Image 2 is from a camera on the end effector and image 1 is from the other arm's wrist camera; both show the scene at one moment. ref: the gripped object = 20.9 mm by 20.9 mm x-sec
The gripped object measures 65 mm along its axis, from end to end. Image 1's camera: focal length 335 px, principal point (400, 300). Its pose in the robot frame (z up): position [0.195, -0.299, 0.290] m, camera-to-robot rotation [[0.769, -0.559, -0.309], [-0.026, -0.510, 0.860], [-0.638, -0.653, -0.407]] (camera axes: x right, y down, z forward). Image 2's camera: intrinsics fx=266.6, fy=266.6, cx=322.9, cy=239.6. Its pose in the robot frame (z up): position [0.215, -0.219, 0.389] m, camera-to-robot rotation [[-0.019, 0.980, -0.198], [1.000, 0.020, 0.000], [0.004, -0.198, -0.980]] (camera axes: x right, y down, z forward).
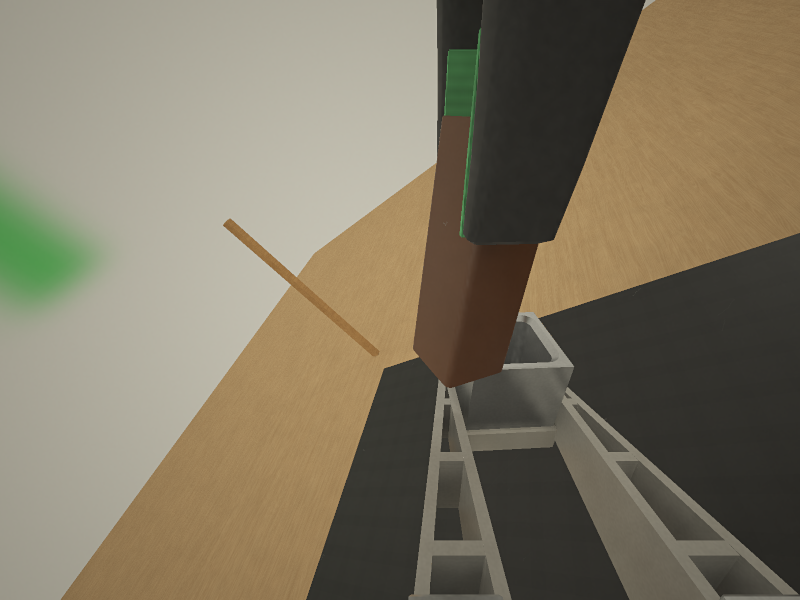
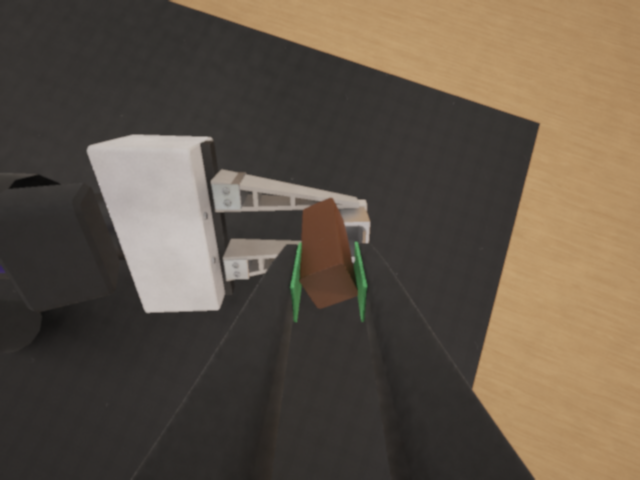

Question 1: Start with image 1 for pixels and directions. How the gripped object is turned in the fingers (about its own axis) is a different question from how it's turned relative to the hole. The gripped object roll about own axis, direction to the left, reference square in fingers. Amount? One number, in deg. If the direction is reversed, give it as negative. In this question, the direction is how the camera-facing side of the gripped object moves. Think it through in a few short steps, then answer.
Across its tip, its midline runs from (427, 367) to (482, 352)
Square in the fingers, that would run from (422, 358) to (488, 360)
So it's rolled about 23° to the right
=> -23

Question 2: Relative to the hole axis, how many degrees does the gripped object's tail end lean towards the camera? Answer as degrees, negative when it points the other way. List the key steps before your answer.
Tip at (455, 359)
30 mm back along its center line: (474, 269)
If it were straight, that would be at (466, 271)
The difference has a component of 3.6 px further from the camera
At about 1.63 px/mm, that's 3.6 / 1.63 = 2.2 mm
Its tail end leans asin(2.2 / 30) = 4° that way, so its tip points nearer to the camera
=> -4

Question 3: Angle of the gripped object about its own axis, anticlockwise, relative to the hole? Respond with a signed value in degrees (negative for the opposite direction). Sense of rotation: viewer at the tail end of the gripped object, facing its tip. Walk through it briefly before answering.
Across its tip, its midline runs from (427, 367) to (482, 352)
Matched to the hole, that would run from (422, 358) to (488, 360)
So it's rolled about 24° anticlockwise
=> +24

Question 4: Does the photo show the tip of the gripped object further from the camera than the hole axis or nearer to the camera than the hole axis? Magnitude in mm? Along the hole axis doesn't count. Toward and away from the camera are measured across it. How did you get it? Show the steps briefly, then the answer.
Image 1: tip at (455, 359), hole at (508, 336)
Image 2: tip at (323, 216), hole at (345, 243)
Let g be the gap along the axis, d the offset away from image 1's camera, and s the offset to the right in image 1
s ≈ -15.3 mm
In image 1 it looks -10.3 mm out along the axis: 0.82 g + 0.57 d + 0.04 s = -10.3
In image 2 it looks -11.4 mm across the axis (right is positive): 0.88 d - 0.48 s = -11.4
Solving: g = 3.0 mm, d = -21.3 mm
=> 21.3 mm nearer

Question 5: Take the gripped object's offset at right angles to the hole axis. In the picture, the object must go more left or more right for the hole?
More right

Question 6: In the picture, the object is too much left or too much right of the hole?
Too much left
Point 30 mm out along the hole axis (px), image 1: (524, 259)
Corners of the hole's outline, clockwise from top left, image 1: (466, 318), (528, 317), (557, 358), (484, 360)
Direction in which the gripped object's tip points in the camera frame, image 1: [-0.09, 0.88, 0.46]
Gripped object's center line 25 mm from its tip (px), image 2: (325, 237)
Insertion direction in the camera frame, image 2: [0.01, -0.48, 0.88]
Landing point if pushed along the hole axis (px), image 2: (323, 214)
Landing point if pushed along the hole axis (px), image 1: (455, 366)
